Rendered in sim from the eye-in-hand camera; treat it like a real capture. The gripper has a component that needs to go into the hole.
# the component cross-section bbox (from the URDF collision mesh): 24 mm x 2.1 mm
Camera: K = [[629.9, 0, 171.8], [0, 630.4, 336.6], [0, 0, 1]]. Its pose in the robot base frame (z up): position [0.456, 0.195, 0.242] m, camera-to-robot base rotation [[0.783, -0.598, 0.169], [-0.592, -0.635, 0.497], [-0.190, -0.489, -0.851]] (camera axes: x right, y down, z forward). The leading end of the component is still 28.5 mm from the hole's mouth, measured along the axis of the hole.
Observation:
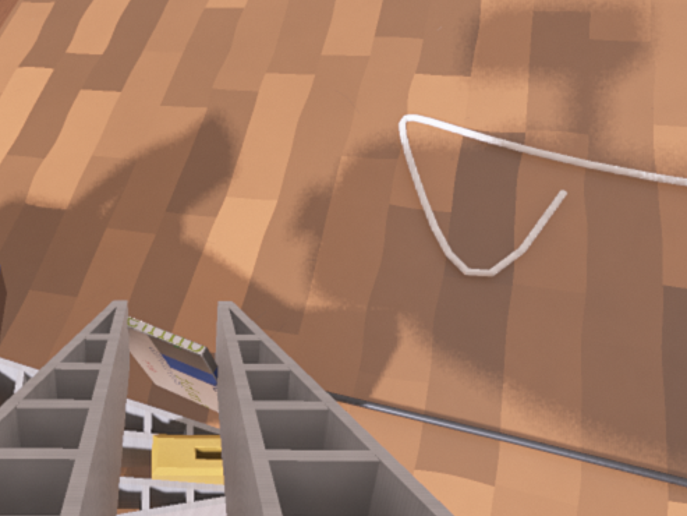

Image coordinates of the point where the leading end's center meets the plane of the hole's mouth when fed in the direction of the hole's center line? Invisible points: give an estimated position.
(194, 442)

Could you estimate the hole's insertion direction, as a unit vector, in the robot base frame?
[-0.15, 0.12, -0.98]

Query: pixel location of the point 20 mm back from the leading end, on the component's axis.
(171, 359)

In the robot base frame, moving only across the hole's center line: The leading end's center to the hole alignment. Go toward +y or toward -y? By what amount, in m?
0.010 m -y

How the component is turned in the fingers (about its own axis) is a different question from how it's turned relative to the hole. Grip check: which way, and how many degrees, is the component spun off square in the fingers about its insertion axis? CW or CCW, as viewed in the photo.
CW 32°

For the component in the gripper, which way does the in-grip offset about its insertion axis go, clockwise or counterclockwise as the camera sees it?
clockwise

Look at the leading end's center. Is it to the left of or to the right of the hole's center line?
left

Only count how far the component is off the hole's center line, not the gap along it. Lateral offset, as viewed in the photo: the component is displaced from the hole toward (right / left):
Left

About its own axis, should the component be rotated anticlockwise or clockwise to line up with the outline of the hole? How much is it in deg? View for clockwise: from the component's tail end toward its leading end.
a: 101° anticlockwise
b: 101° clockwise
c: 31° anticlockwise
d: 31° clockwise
c

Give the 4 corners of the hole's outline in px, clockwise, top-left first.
(195, 447), (287, 448), (289, 459), (195, 458)

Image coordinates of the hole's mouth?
(242, 453)

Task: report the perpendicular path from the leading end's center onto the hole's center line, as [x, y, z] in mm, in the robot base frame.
[8.1, -10.1, -2.5]

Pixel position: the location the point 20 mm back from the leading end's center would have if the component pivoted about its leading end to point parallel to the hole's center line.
(202, 358)

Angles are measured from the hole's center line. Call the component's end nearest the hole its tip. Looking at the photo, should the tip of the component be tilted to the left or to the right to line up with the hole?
To the left.

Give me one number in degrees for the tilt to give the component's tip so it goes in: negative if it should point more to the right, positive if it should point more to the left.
+18°

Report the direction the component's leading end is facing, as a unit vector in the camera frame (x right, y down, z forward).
[0.31, 0.49, 0.81]

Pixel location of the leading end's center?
(198, 399)

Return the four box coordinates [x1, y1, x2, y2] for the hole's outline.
[195, 447, 289, 459]
